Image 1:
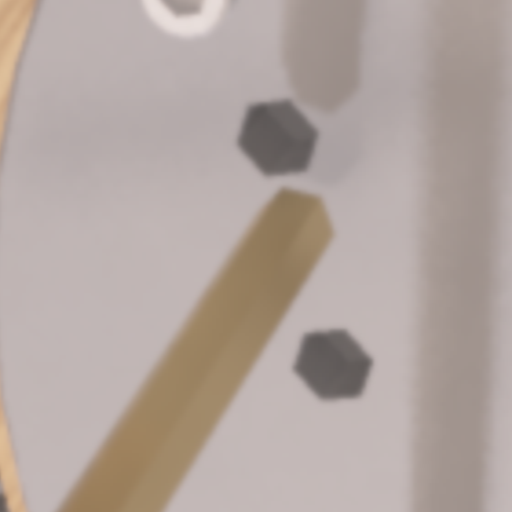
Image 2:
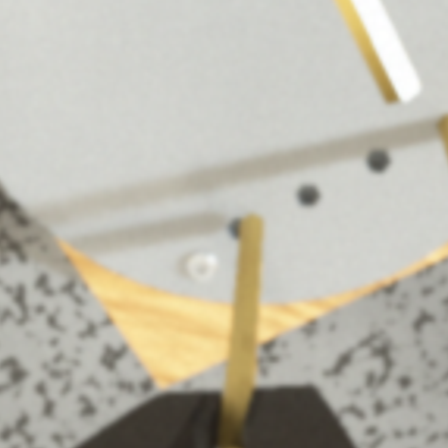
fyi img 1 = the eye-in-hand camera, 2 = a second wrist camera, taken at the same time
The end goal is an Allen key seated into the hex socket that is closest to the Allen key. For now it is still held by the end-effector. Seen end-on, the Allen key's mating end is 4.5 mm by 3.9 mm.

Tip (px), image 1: (296, 222)
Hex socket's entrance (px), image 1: (277, 138)
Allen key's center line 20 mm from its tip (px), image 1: (198, 374)
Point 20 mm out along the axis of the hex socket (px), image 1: (157, 285)
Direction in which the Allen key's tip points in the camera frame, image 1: [0.32, -0.51, 0.80]
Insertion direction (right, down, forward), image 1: [0.37, -0.51, 0.77]
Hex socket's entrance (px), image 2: (239, 229)
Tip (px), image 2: (253, 223)
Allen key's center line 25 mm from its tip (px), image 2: (247, 287)
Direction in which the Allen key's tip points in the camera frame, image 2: [0.00, -0.51, 0.86]
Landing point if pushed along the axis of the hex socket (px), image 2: (253, 213)
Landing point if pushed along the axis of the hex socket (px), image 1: (317, 194)
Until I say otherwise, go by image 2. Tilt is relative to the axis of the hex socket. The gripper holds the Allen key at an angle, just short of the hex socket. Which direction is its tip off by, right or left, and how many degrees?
Right, 2 degrees
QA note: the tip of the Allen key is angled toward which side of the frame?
Right
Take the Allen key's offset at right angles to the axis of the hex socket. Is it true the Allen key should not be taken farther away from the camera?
No
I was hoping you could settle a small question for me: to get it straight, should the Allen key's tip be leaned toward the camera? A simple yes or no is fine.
Yes
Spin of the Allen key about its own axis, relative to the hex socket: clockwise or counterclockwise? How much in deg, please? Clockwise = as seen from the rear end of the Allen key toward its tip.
24 degrees clockwise
